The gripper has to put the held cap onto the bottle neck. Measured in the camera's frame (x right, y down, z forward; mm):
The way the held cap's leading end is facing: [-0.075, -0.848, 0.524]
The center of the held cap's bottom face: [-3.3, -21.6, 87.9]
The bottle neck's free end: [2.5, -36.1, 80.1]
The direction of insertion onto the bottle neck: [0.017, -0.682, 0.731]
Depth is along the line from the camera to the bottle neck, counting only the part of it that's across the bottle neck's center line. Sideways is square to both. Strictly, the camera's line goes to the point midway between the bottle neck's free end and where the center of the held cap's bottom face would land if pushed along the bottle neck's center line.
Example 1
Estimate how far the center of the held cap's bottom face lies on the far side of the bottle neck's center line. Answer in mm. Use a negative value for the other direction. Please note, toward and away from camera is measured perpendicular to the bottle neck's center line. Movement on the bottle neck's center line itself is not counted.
16
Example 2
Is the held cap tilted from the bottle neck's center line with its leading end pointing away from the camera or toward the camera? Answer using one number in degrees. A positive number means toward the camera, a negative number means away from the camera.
15
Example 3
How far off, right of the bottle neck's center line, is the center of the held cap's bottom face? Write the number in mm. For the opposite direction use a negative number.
-5
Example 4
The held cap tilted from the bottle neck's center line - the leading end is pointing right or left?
Left
